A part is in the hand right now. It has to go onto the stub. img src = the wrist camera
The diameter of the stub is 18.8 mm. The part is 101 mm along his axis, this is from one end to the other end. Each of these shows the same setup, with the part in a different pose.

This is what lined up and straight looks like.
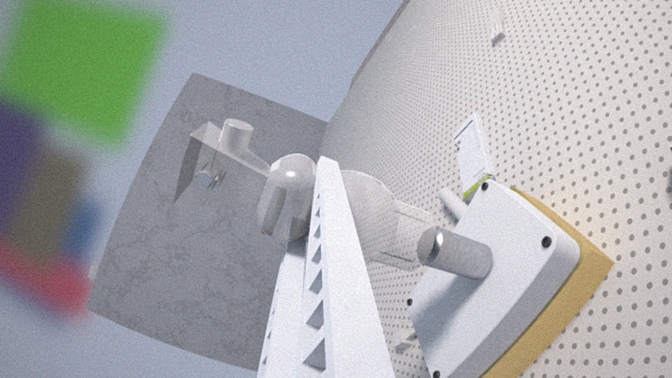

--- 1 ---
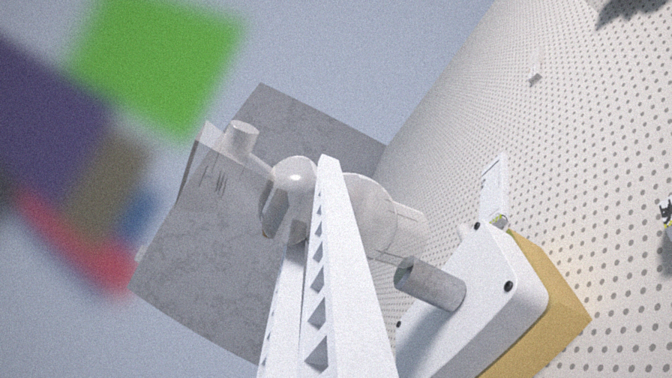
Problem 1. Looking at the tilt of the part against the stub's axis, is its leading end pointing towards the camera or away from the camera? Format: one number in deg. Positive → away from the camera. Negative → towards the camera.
20
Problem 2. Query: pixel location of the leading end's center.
(408, 239)
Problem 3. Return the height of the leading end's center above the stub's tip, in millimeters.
6

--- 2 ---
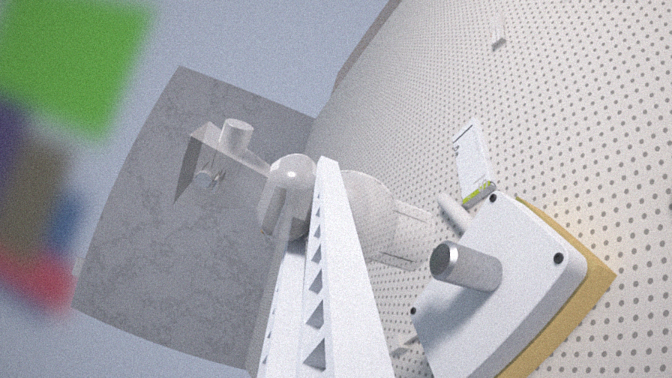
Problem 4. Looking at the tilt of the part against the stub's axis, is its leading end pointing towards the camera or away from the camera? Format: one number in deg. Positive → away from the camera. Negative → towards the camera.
-3
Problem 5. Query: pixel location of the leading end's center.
(417, 241)
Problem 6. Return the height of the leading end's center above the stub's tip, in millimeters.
11

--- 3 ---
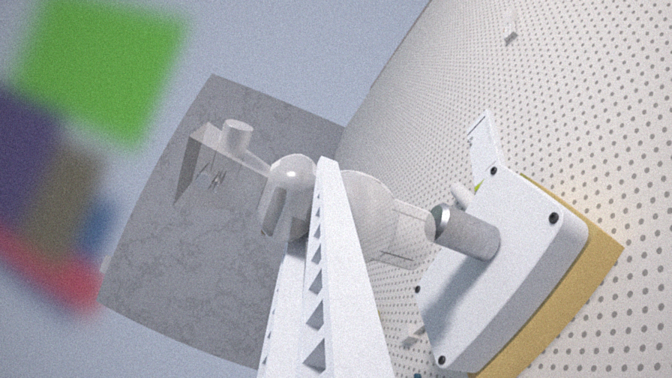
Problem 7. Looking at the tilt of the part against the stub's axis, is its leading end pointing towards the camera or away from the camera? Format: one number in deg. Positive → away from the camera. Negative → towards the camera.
4
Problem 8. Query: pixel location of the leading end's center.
(416, 240)
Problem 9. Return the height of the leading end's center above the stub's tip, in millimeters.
4

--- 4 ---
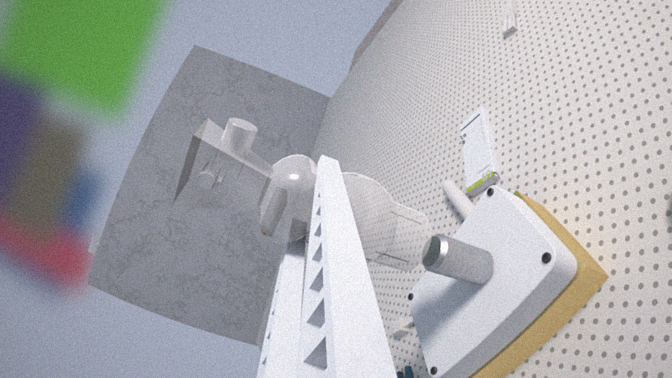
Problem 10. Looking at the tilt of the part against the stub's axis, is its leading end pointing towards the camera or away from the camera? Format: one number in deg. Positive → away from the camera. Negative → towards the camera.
3
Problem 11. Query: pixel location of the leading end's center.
(412, 241)
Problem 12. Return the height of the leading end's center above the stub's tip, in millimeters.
11
